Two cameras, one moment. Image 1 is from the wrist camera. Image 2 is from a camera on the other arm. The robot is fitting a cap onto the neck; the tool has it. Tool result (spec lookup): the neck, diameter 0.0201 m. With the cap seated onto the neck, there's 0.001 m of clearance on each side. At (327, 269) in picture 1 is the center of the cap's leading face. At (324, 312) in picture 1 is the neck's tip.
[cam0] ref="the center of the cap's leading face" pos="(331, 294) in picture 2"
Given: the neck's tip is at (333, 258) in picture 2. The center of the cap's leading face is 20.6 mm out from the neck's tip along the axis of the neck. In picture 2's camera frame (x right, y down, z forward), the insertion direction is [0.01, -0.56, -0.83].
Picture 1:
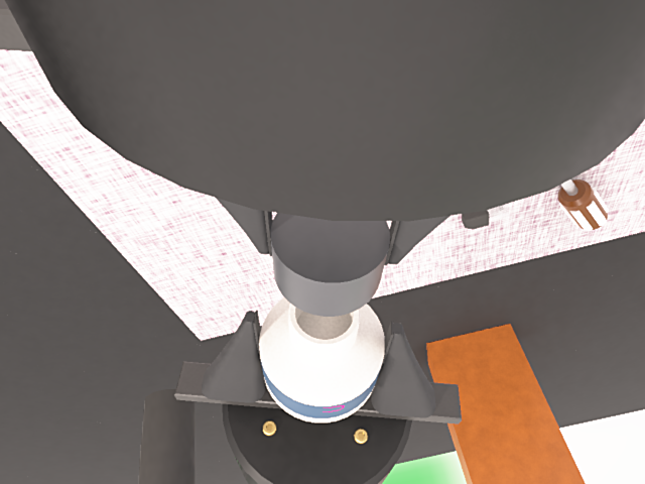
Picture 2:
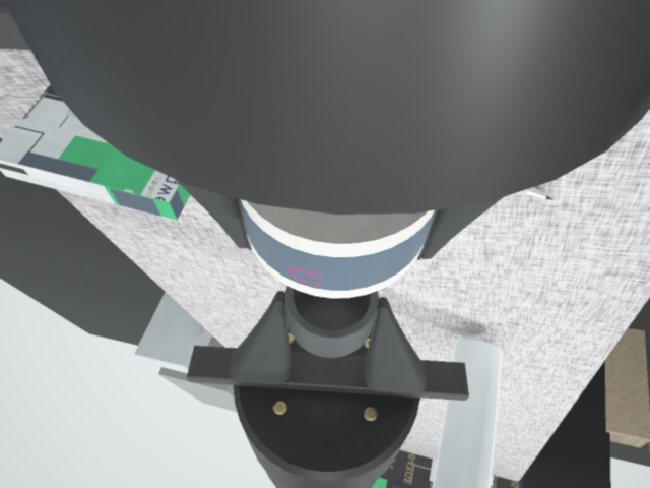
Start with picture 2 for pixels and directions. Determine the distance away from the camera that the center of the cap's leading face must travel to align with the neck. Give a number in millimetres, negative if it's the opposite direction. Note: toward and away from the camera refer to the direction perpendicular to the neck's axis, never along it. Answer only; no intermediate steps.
-0.7
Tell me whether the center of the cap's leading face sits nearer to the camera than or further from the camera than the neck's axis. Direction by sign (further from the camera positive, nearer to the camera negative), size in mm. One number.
0.7
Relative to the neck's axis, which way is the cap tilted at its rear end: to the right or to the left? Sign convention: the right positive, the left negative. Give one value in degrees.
0
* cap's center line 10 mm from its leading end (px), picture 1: (329, 244)
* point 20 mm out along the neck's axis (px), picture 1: (327, 272)
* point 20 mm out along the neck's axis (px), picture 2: (331, 295)
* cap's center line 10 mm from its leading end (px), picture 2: (331, 309)
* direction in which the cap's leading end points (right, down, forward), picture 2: [0.01, -0.56, -0.83]
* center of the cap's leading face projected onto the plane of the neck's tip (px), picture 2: (334, 256)
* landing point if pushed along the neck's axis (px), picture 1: (324, 310)
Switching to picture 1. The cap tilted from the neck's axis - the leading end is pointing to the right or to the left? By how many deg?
0°
